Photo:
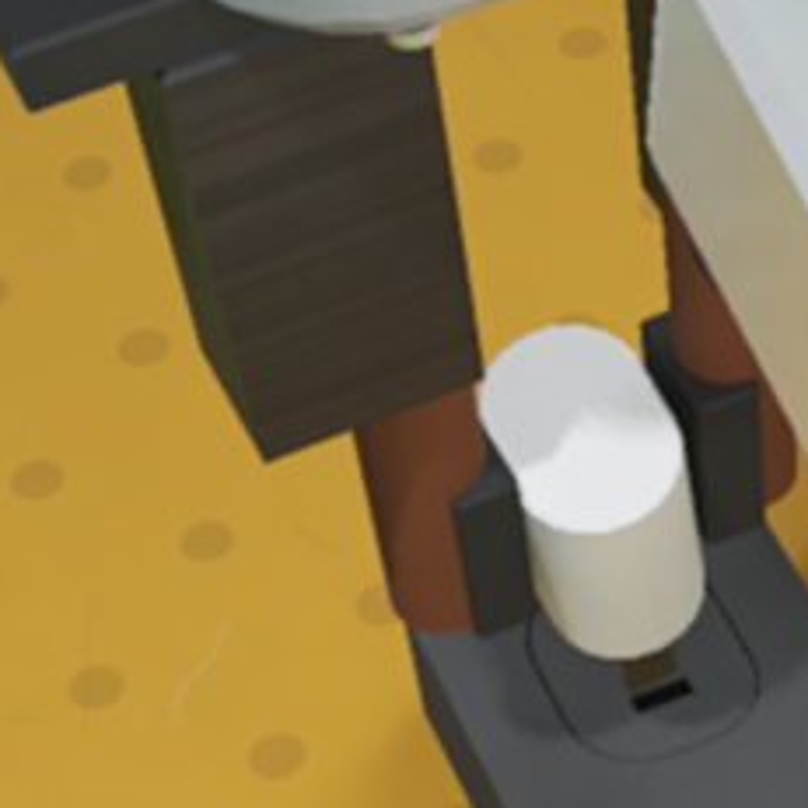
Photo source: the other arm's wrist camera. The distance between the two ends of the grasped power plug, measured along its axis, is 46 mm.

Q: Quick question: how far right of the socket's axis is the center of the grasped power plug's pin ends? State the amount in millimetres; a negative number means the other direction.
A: -1.4
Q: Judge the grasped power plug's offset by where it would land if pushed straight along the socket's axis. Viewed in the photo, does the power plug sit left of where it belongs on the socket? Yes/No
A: Yes
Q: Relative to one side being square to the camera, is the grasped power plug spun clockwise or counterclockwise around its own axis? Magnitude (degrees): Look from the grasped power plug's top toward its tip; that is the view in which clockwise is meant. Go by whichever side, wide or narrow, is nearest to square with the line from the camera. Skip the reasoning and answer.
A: 15 degrees counterclockwise
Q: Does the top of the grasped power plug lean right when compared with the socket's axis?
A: No
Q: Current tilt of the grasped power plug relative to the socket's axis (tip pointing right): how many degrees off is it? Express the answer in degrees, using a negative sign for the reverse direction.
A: 3
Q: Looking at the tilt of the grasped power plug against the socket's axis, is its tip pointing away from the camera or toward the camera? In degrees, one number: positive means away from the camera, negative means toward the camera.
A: 12
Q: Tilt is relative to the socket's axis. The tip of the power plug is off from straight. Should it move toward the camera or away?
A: toward
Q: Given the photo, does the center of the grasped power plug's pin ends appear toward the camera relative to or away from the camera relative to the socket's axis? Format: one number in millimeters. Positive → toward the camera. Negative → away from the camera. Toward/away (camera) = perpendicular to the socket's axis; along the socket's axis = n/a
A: 3.1
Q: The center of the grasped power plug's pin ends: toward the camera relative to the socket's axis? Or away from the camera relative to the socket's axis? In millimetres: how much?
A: 3.1 mm toward
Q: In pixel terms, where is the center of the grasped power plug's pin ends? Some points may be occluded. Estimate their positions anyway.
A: (628, 638)
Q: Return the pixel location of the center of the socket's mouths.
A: (641, 659)
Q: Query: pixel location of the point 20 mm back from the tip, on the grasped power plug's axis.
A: (607, 553)
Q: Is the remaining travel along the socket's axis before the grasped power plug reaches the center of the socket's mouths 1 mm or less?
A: No
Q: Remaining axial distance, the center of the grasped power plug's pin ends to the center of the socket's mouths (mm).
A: 7.7 mm
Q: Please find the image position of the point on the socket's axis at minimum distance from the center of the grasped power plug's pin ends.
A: (637, 617)
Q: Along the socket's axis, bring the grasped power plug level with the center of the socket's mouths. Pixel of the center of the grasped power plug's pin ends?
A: (632, 679)
